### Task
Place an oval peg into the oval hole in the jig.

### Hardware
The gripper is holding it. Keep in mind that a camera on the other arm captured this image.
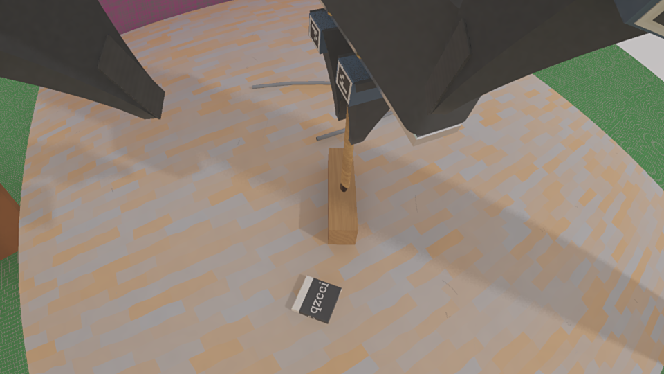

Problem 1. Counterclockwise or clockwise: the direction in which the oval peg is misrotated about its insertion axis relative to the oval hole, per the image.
counterclockwise
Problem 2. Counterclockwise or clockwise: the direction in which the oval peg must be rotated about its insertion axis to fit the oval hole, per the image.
clockwise
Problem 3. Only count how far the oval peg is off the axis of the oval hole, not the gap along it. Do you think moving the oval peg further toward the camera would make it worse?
Yes
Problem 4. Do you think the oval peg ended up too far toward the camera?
Yes
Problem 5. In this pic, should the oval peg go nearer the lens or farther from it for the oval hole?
Farther
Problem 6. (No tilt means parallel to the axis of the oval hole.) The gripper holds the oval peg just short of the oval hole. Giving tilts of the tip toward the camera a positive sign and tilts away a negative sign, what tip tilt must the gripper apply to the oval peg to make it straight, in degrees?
-7°
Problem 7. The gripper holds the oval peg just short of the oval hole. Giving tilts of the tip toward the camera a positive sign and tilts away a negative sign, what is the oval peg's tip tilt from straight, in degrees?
+7°
